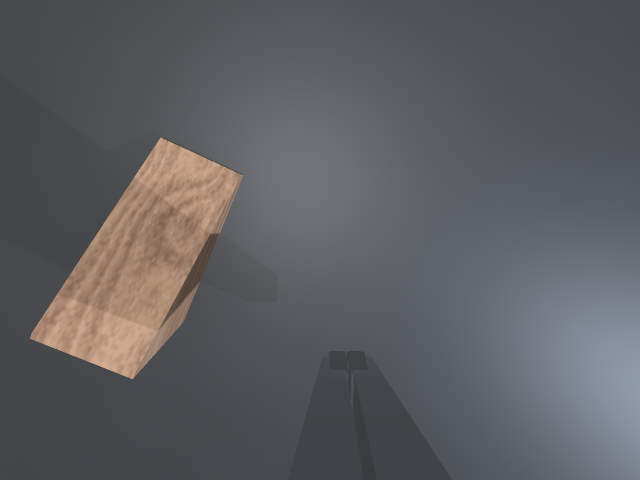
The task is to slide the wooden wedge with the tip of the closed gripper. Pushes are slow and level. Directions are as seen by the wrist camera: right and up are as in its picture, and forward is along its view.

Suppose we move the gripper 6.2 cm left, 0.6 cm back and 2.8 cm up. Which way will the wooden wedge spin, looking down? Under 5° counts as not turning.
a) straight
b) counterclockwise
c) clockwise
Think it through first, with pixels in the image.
The push goes from (346, 366) to (169, 292).
In the image, it goes mostly left.
The center of mass is at (149, 266). Projected to the push's height, it's at (132, 276).
The push's line passes through the center of mass.
Pushing left, through the center of mass, slides it with almost no turn.
Answer: a
